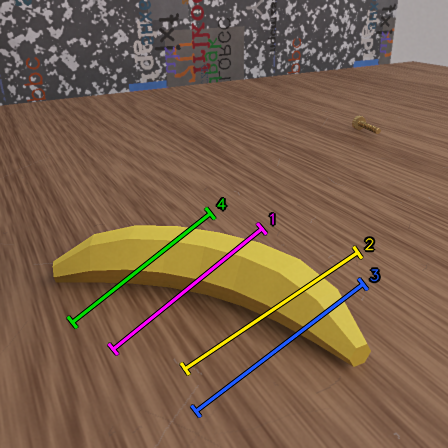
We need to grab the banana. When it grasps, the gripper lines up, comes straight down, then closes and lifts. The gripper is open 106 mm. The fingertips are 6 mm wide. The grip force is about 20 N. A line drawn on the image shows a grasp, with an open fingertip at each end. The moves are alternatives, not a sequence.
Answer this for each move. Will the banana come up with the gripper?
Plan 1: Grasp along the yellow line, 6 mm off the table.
Yes.
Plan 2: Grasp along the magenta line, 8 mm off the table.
Yes.
